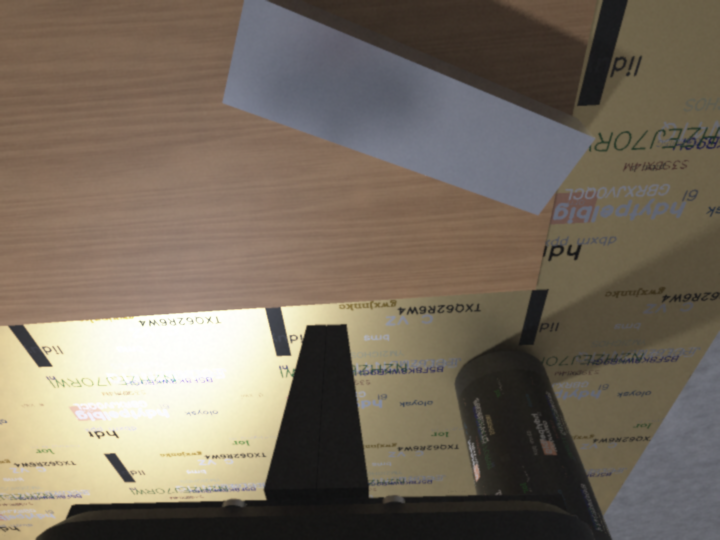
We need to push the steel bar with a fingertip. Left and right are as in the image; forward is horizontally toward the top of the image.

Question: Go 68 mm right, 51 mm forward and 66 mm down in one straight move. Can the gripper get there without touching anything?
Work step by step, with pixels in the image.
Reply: Path of the gripper's tip: (327, 333) to (507, 108)
Height above the table: 93 mm to 27 mm
Nothing is in the way.
Answer: Yes
